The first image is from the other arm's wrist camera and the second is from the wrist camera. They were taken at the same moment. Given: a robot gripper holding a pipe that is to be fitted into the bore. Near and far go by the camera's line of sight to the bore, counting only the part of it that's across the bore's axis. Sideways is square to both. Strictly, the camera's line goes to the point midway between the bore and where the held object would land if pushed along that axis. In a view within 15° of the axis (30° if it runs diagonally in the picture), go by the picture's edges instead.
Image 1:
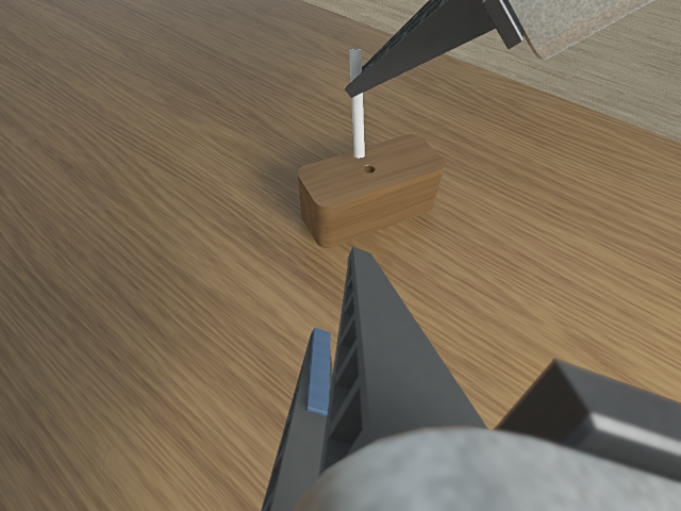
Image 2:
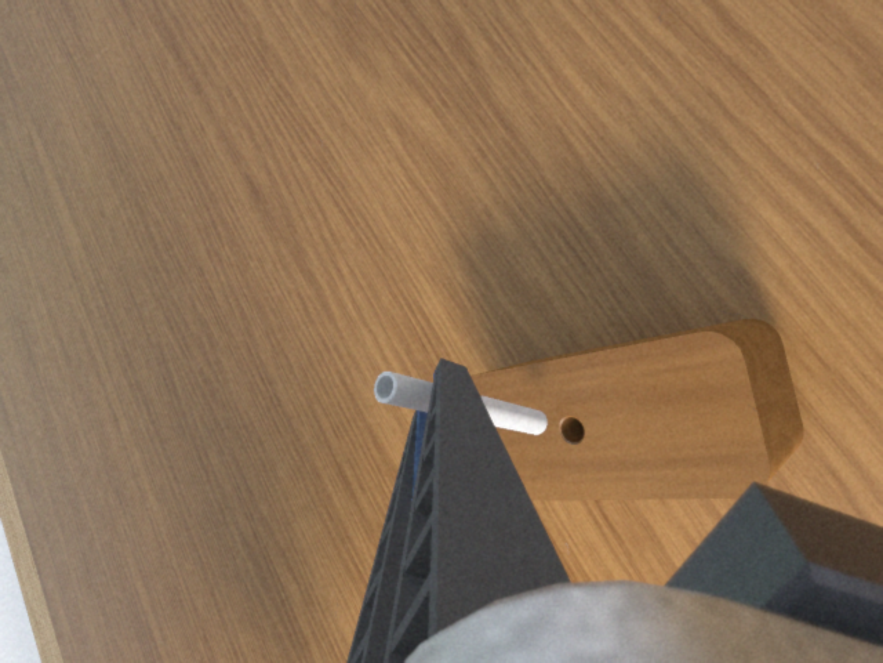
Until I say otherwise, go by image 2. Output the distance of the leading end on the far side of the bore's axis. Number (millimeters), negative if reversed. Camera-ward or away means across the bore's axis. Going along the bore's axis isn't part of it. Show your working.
Image 2: leading end at [536, 422], bore at [571, 430]
Image 1: leading end at [359, 155], bore at [369, 168]
Let g be the gap along the axis, d the offset away from image 2's camera, and s the offset downward in image 2
s ≈ -6.3 mm
In image 2 it looks 8.5 mm out along the axis: 0.53 g + 0.85 d + 0.03 s = 8.5
In image 1 it looks 8.1 mm out along the axis: 0.76 g - 0.47 d - 0.45 s = 8.1
Solving: g = 9.6 mm, d = 4.3 mm
Final answer: 4.3
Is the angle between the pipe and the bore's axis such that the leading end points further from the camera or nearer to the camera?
Further
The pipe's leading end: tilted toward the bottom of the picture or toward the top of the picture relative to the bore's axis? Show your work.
Leading end at [536, 422]
50 mm back along its center line: [430, 397]
If it were straight, that would be at [427, 465]
The difference has a component of 60.2 px toward the top of the picture
At about 4.13 px/mm, that's 60.2 / 4.13 = 14.6 mm
Its back end leans asin(14.6 / 50) = 17° that way, so its leading end points toward the bottom of the picture
Final answer: Down
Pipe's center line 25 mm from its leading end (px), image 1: [357, 119]
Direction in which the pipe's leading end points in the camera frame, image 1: [0.06, 0.83, 0.56]
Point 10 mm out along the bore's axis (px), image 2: [555, 437]
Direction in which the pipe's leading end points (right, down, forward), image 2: [0.63, 0.23, 0.74]
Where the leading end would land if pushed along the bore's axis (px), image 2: [552, 416]
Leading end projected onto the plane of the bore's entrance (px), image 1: [358, 166]
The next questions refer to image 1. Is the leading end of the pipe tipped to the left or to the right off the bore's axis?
Right
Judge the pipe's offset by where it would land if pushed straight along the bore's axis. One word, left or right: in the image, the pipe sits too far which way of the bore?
left
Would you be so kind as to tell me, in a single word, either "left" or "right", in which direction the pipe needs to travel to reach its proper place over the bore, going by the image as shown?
right
